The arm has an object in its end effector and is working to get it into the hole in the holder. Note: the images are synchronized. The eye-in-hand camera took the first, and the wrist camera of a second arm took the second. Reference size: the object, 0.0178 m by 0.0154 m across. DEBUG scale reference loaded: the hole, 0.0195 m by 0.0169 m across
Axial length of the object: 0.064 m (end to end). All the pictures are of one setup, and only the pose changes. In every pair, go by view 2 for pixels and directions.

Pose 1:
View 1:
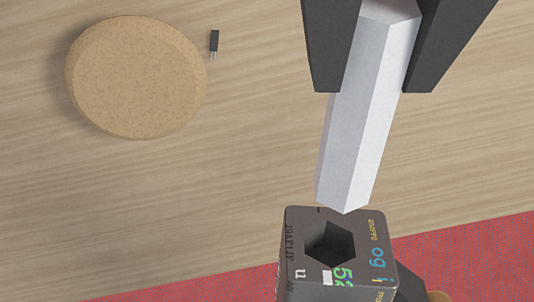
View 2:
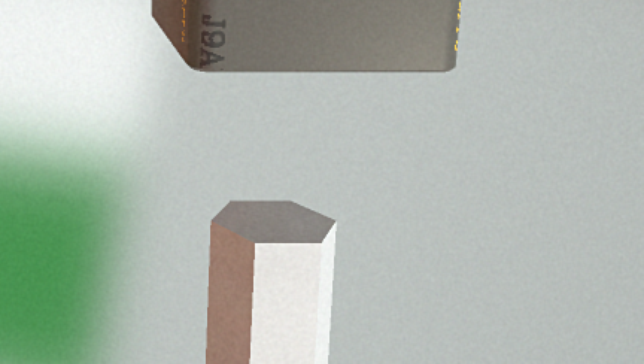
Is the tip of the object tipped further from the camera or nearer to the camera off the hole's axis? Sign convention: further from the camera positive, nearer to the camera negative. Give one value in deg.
0
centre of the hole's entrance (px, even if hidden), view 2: [280, 34]
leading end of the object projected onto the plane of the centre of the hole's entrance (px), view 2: [283, 34]

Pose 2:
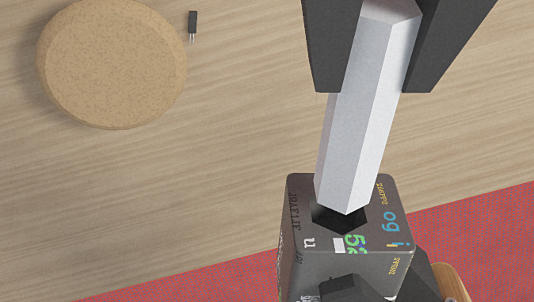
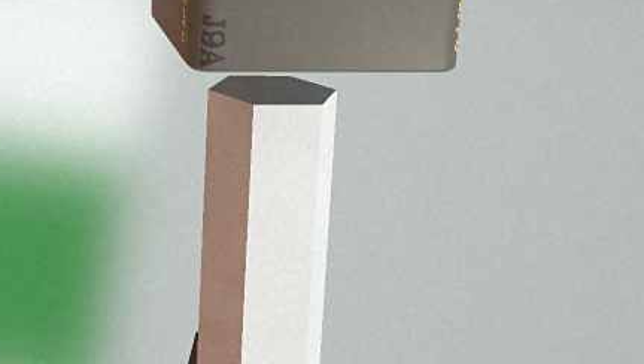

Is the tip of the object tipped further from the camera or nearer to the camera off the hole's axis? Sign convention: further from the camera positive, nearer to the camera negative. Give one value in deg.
0
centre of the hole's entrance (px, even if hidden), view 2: [280, 34]
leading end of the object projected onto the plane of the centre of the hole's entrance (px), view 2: [275, 34]
